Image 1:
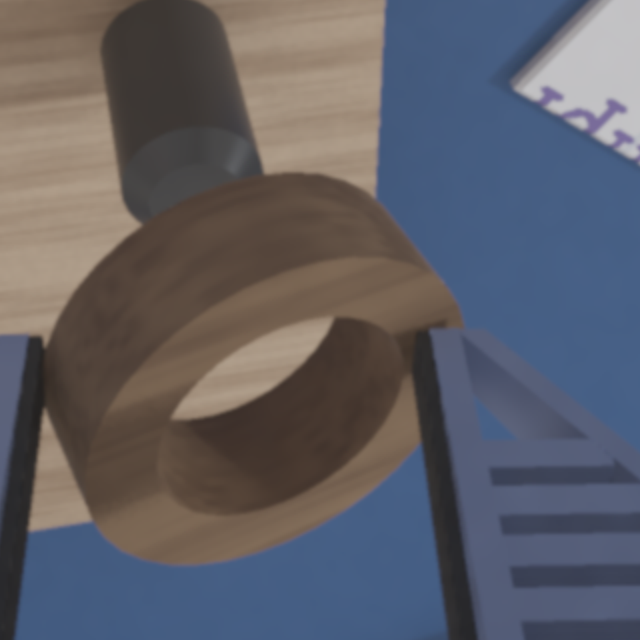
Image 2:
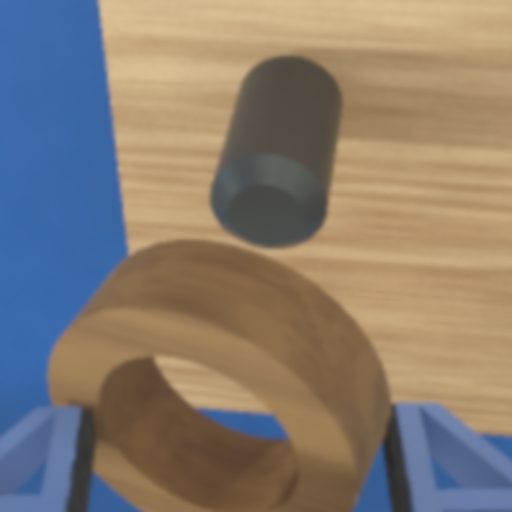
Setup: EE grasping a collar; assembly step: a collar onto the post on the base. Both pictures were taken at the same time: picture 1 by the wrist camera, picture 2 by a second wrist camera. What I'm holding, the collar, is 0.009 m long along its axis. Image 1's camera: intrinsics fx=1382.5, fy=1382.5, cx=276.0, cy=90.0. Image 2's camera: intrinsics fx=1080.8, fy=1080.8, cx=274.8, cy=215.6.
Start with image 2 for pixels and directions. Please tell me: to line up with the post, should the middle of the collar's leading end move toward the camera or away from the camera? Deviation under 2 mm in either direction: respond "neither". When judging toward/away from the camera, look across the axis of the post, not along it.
Toward

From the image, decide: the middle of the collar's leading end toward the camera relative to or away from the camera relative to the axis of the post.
Away

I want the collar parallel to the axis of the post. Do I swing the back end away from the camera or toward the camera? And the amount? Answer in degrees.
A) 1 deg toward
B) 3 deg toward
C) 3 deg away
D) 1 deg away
B

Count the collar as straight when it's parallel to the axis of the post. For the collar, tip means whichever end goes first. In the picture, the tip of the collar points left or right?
right

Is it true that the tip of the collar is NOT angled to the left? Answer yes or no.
yes
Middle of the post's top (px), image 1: (196, 200)
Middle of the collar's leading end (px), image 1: (228, 326)
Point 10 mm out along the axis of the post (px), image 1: (216, 293)
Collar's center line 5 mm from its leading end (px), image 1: (260, 379)
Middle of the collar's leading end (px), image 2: (240, 364)
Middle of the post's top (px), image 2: (265, 216)
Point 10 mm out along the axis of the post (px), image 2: (250, 287)
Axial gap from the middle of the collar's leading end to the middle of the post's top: 16.1 mm
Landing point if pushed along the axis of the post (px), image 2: (266, 242)
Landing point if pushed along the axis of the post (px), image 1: (194, 169)

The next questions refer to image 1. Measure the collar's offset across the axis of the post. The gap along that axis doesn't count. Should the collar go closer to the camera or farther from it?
Farther

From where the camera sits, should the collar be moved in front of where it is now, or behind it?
behind

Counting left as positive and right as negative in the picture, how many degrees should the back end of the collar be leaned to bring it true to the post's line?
15°

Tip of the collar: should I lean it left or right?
Right.
